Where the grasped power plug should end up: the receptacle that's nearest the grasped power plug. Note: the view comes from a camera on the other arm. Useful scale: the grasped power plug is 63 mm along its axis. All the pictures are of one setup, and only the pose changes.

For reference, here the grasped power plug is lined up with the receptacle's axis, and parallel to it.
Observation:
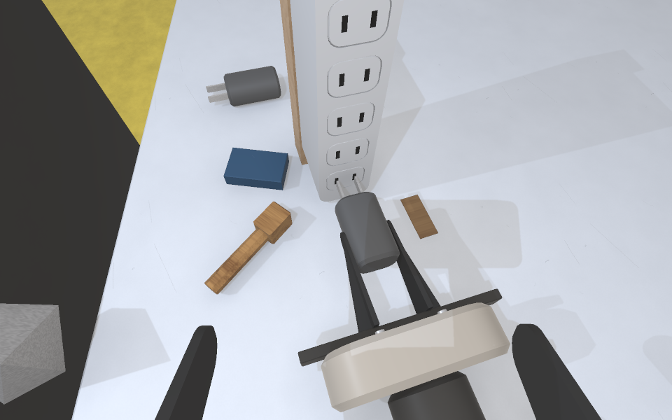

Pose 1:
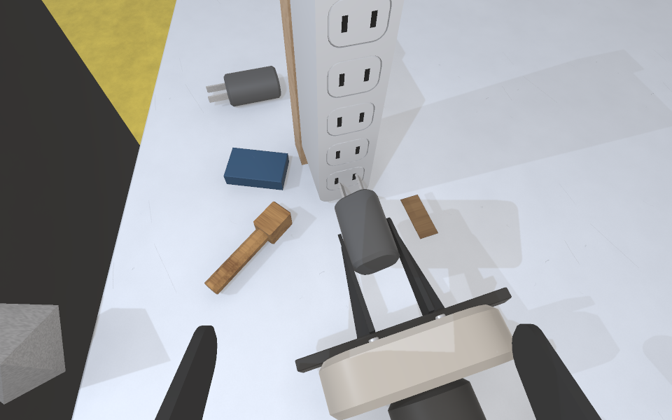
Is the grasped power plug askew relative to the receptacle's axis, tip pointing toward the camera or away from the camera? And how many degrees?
away, 5°

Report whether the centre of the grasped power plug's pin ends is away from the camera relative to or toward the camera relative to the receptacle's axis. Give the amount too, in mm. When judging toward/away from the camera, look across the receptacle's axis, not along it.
toward, 4.6 mm

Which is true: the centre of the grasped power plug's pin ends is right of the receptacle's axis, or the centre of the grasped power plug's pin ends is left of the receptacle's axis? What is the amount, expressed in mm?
right, 1.9 mm
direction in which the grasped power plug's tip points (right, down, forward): [-0.23, -0.81, 0.53]

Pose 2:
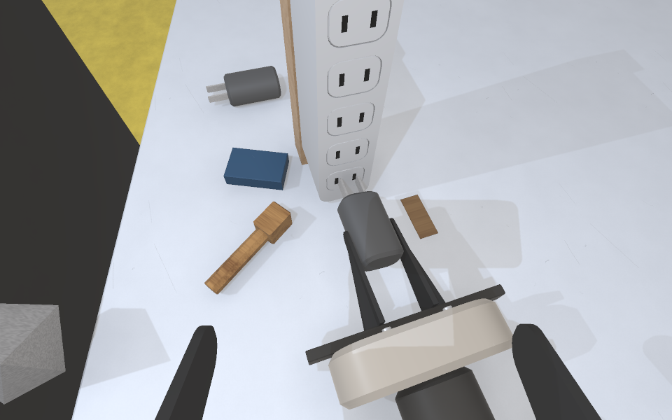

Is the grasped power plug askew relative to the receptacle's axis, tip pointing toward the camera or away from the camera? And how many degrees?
toward, 1°

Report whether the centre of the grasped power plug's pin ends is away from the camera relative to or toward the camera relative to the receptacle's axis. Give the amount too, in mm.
away, 1.1 mm

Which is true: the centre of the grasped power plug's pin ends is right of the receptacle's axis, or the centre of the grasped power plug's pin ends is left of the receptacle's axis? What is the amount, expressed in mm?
right, 1.6 mm
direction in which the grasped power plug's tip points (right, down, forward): [-0.32, -0.83, 0.45]

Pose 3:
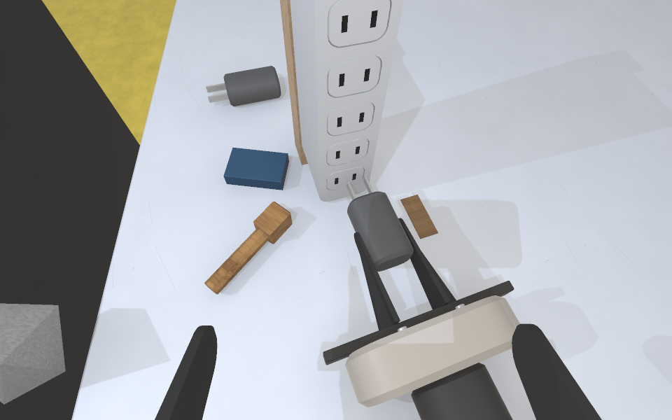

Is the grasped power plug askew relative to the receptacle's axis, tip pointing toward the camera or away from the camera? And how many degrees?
toward, 2°

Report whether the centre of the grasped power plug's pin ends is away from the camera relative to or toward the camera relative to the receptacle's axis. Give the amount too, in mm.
away, 5.4 mm

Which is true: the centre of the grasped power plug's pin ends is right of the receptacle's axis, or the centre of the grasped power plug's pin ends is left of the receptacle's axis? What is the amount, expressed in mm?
right, 6.3 mm
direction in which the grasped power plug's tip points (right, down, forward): [-0.35, -0.83, 0.43]

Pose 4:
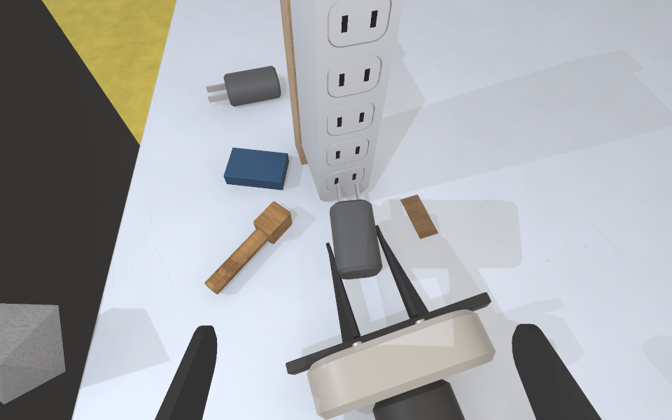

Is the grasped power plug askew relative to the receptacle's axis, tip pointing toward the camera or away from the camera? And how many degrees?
toward, 1°

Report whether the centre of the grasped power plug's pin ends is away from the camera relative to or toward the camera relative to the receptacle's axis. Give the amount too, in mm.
away, 1.9 mm

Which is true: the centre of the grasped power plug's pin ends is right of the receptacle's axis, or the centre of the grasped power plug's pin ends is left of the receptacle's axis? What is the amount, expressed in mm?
left, 0.4 mm
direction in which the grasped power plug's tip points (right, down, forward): [-0.11, -0.90, 0.43]
